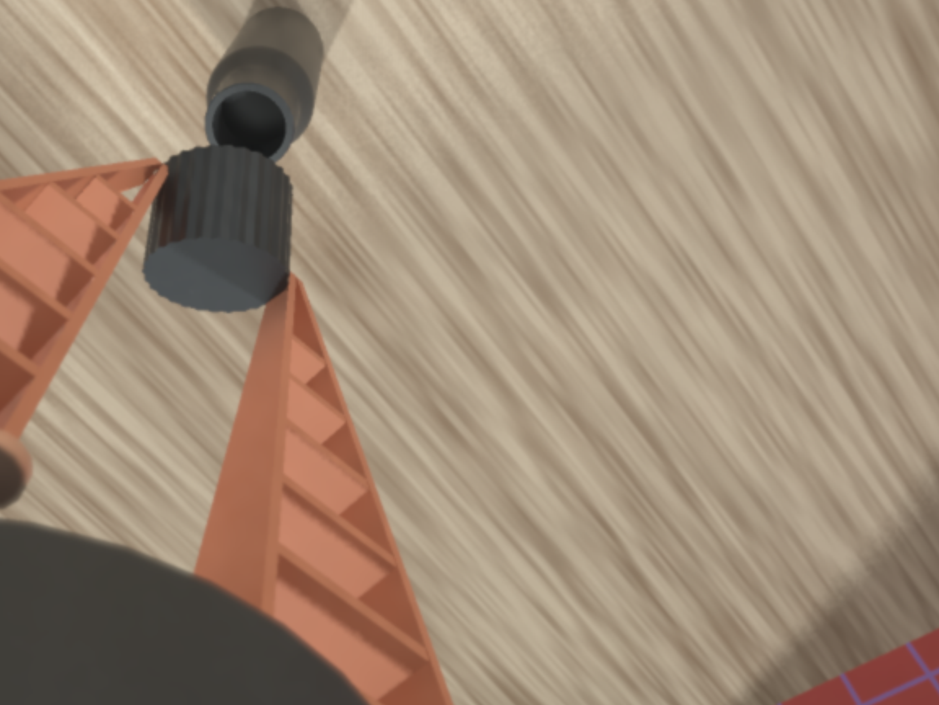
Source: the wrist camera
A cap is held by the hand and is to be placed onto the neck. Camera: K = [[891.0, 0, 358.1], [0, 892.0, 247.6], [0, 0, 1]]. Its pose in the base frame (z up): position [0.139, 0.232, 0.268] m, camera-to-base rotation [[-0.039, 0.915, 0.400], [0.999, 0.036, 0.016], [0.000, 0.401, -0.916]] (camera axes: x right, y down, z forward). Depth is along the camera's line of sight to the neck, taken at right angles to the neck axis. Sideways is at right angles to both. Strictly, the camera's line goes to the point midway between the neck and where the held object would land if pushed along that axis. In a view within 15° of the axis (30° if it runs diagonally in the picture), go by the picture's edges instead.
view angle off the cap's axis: 54°
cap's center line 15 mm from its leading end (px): (218, 260)

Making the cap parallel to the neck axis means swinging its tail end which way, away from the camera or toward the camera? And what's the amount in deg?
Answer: toward, 31°

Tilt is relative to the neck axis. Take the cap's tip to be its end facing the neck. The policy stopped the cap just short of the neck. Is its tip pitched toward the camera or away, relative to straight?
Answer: Its tip is pitched toward the camera.
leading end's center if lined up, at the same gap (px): (224, 188)
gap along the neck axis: 38.7 mm
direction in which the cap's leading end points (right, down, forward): [-0.01, -0.84, 0.54]

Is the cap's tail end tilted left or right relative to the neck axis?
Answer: right
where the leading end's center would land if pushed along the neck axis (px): (249, 127)

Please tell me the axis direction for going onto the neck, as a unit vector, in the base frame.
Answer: [0.00, 0.00, -1.00]
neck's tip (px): (249, 127)

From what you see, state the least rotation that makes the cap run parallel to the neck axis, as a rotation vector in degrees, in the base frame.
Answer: [2, -33, 0]
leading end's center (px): (224, 188)
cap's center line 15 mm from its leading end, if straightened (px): (211, 220)
